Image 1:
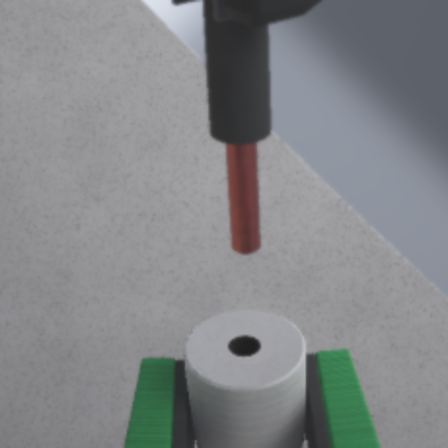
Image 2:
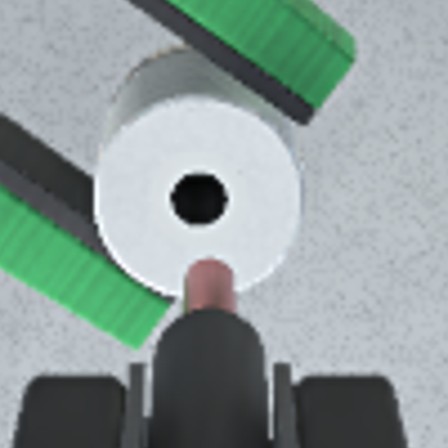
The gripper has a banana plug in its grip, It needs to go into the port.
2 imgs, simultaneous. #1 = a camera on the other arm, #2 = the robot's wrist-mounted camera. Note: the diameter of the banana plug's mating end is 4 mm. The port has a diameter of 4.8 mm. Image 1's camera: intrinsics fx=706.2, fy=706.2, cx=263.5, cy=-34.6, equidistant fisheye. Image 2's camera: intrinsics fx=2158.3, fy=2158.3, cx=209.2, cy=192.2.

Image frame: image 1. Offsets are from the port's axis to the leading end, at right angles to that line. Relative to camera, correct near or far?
Near

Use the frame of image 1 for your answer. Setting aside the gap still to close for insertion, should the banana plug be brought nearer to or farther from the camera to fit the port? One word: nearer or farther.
nearer

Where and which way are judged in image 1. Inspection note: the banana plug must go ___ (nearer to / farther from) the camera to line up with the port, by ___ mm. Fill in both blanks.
Nearer to, 2 mm

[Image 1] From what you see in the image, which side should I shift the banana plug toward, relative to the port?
The left
